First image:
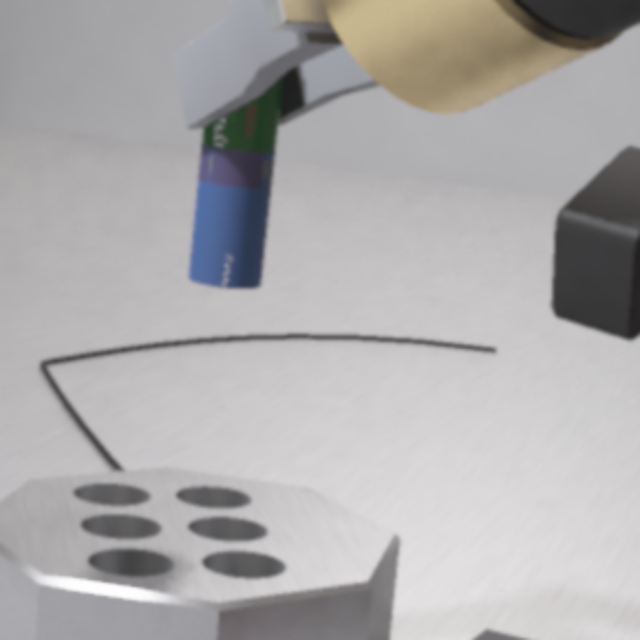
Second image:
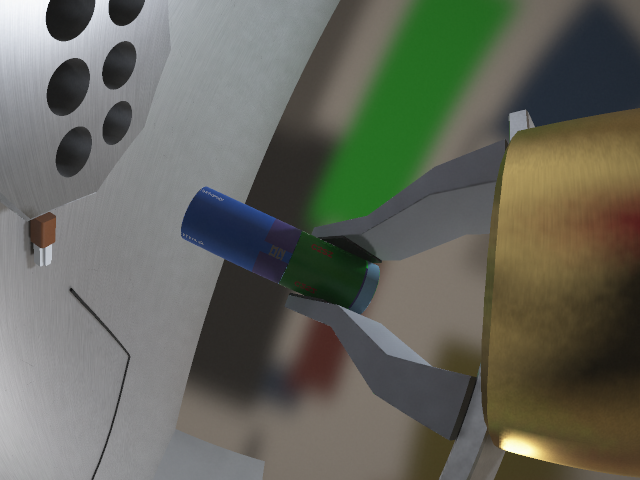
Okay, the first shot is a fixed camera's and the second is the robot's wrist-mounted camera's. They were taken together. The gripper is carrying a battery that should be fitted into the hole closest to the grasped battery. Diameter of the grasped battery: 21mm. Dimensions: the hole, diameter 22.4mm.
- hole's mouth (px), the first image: [213, 497]
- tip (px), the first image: [224, 283]
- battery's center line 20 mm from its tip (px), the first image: [231, 213]
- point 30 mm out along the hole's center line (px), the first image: [221, 397]
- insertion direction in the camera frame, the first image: [-0.10, 0.97, 0.24]
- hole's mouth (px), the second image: [74, 152]
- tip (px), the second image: [194, 212]
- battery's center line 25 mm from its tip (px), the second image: [255, 241]
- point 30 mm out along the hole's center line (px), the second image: [123, 174]
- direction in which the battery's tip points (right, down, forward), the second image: [-0.90, -0.42, -0.10]
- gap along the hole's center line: 63 mm
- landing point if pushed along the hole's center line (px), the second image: [77, 159]
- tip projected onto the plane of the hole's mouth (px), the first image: [208, 492]
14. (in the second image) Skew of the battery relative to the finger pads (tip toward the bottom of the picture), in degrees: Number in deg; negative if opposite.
-3
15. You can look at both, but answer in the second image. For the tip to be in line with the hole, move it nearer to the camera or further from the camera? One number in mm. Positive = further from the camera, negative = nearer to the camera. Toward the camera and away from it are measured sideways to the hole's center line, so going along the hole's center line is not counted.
-4
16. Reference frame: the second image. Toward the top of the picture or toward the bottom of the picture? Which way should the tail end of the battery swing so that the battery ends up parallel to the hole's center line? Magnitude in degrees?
2° up
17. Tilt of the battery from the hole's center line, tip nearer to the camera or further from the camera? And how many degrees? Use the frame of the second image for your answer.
0°
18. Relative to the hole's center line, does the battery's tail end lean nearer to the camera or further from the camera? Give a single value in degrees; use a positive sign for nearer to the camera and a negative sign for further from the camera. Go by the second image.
0
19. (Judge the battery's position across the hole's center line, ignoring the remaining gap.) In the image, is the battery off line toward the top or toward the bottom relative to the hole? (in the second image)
Toward the bottom
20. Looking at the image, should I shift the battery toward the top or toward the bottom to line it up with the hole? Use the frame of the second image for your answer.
Shift it toward the top of the image.
